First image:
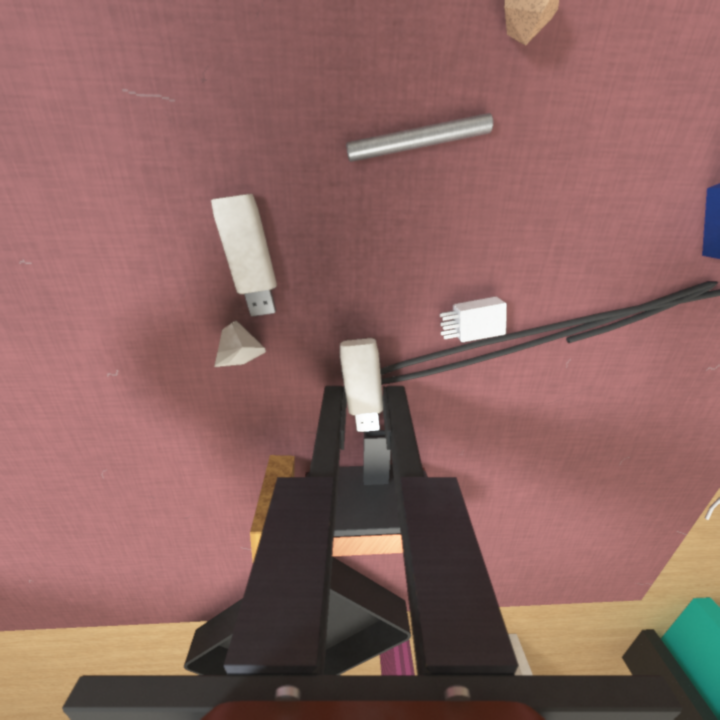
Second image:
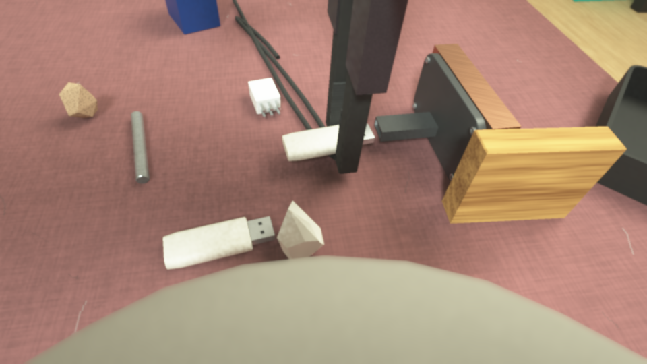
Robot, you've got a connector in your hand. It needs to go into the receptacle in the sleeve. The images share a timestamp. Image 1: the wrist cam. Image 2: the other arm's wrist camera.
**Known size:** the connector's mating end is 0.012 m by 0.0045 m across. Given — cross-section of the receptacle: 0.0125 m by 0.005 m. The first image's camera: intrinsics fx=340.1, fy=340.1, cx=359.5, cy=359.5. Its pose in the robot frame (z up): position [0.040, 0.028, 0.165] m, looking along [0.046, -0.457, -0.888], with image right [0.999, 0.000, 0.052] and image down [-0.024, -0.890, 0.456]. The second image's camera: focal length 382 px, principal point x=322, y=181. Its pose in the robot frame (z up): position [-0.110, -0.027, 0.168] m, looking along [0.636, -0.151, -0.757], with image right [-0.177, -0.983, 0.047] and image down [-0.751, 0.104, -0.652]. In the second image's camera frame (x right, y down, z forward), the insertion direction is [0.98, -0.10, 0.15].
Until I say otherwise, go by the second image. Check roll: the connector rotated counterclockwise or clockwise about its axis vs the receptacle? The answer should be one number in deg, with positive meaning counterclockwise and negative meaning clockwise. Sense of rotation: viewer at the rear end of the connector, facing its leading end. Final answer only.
-3.0
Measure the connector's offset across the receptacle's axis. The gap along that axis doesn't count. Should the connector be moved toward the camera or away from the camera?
away from the camera
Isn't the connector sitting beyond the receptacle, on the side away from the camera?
No
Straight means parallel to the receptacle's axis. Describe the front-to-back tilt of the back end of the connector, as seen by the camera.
Leaning toward the camera
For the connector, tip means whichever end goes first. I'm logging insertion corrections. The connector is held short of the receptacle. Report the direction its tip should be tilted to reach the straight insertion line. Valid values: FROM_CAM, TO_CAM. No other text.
TO_CAM
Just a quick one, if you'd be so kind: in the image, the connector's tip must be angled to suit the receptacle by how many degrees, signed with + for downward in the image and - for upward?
+4.9°
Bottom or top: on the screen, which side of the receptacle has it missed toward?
bottom
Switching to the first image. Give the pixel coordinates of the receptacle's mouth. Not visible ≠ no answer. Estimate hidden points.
x=377, y=434
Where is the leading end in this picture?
x=368, y=428
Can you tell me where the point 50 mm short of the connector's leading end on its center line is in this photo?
x=358, y=346
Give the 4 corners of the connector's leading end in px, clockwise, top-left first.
x=357, y=426, x=378, y=424, x=379, y=429, x=357, y=431
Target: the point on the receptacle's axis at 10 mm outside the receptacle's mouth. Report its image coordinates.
x=377, y=420
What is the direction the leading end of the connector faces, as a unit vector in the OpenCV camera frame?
[0.11, 0.89, 0.44]
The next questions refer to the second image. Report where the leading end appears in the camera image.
x=370, y=133
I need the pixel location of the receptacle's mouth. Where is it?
x=378, y=128
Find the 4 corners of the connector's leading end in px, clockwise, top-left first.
x=367, y=123, x=375, y=137, x=373, y=142, x=366, y=128
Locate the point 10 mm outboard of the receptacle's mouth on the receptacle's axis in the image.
x=362, y=130
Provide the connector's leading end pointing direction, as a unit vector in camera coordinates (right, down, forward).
[0.96, -0.19, 0.20]
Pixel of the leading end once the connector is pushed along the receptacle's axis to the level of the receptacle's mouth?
x=380, y=132
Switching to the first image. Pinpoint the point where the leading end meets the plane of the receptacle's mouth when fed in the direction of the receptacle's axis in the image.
x=368, y=436
